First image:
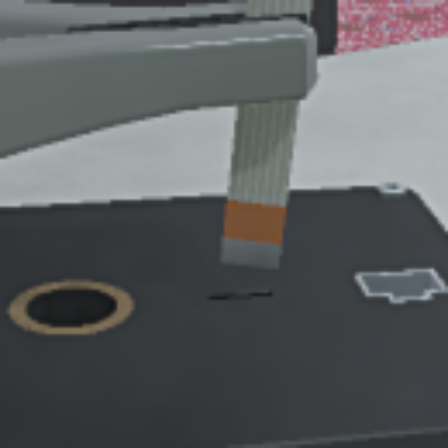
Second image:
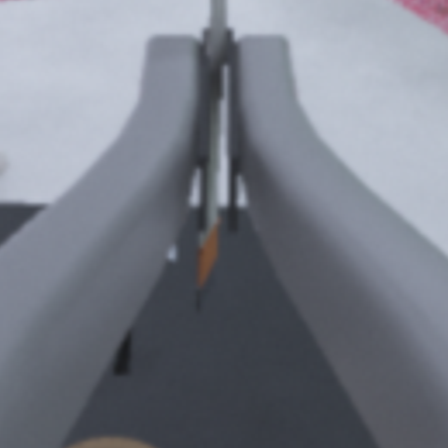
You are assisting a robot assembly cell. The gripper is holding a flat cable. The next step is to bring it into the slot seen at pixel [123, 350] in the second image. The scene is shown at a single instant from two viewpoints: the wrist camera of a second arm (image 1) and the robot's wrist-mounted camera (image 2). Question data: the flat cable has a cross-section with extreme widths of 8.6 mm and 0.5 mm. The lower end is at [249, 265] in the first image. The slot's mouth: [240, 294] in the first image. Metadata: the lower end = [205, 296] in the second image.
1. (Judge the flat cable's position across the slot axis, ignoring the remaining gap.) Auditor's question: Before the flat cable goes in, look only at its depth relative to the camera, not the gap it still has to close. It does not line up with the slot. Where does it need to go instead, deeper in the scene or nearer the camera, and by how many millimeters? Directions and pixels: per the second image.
Deeper in the scene, 1 mm

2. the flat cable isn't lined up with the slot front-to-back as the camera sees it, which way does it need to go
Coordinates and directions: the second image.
back, away from the camera

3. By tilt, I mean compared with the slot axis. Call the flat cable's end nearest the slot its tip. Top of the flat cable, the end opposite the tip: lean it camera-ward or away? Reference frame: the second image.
Camera-ward

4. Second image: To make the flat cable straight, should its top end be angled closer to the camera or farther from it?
It should be angled closer to the camera.

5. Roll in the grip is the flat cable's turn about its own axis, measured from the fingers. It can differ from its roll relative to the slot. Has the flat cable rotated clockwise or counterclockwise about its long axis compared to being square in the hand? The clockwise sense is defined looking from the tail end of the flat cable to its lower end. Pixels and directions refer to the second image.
clockwise

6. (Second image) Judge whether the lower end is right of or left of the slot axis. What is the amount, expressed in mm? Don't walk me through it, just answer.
right, 12 mm

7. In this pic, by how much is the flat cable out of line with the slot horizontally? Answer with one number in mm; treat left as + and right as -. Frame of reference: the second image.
-12 mm

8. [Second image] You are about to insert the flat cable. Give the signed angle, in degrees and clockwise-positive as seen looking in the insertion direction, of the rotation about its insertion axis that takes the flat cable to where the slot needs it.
-14°

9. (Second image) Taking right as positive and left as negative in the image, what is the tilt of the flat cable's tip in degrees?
-2°

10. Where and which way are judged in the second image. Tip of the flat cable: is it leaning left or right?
Left.

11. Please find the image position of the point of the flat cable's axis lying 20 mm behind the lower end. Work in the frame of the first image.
[264, 137]

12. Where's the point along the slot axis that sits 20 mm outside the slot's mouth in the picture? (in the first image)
[240, 175]

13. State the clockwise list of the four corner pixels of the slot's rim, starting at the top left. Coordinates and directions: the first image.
[209, 295], [269, 290], [271, 294], [211, 299]

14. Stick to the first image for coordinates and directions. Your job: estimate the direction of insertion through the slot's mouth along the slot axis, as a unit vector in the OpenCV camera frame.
[-0.03, 0.89, 0.46]

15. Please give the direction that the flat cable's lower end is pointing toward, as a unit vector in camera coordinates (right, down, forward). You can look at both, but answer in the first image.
[-0.12, 0.88, 0.47]

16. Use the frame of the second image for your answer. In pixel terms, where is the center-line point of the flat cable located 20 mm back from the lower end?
[211, 166]

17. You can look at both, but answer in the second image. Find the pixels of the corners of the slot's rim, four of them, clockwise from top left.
[121, 329], [131, 329], [126, 373], [115, 373]

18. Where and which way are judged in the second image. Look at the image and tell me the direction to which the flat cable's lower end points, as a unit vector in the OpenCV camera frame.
[-0.04, 0.94, 0.33]

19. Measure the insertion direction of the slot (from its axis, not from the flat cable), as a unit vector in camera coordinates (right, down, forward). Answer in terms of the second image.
[-0.01, 0.91, 0.42]

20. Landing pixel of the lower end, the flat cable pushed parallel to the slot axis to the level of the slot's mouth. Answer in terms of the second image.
[205, 355]

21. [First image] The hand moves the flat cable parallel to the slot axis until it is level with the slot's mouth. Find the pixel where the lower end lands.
[249, 329]
